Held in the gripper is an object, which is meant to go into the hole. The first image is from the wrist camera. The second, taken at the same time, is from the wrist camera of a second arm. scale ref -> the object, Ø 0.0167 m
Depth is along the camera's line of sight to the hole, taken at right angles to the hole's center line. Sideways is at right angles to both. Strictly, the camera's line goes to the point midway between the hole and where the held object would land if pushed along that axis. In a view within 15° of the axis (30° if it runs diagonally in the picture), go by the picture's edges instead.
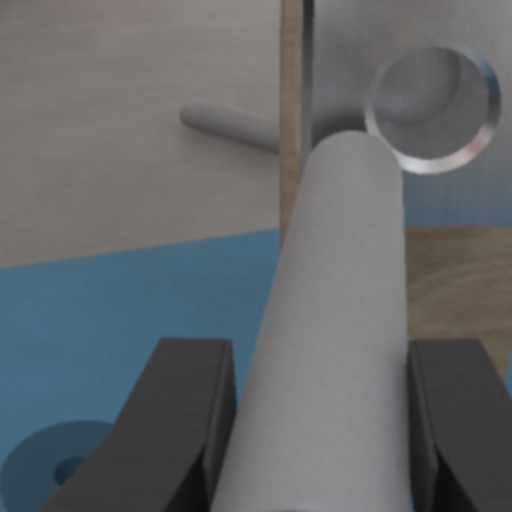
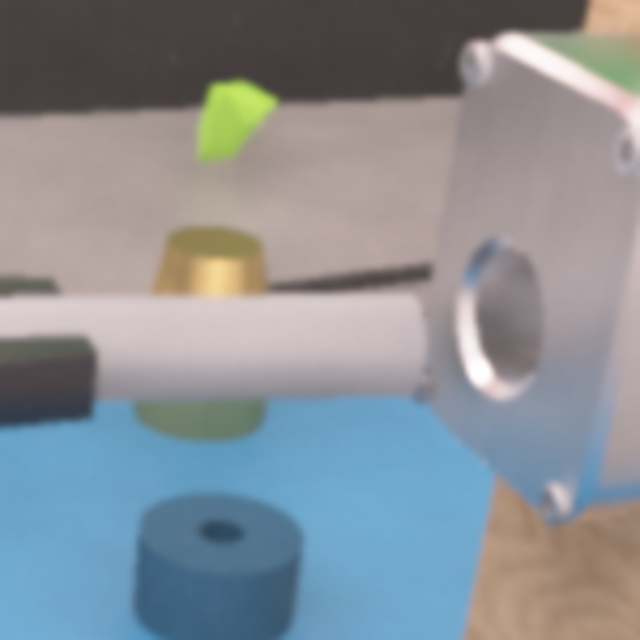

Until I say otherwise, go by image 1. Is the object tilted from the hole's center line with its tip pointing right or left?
right
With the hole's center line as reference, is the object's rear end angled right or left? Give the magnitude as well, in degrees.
left, 9°
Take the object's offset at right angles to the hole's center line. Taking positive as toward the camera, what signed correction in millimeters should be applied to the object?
+1.8 mm
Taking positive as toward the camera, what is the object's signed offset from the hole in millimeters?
-1.8 mm
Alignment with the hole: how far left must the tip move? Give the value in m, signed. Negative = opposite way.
-0.0182
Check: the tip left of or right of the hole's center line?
left
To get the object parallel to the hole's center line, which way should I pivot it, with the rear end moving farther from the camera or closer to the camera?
farther
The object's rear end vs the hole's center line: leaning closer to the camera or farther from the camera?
closer
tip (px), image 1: [353, 177]
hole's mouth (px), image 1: [434, 107]
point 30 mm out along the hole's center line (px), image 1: [483, 172]
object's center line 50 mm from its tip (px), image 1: [331, 352]
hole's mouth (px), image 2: [499, 318]
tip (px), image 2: [408, 345]
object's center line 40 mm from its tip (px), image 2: [171, 348]
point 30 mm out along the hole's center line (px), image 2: [325, 333]
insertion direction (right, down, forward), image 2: [0.95, -0.13, 0.30]
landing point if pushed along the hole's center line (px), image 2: [442, 342]
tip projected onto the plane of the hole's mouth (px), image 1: [348, 163]
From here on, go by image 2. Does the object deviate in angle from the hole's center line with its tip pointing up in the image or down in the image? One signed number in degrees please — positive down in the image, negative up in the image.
4
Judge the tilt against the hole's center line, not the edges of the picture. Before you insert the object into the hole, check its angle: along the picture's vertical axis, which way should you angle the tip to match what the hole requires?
Up
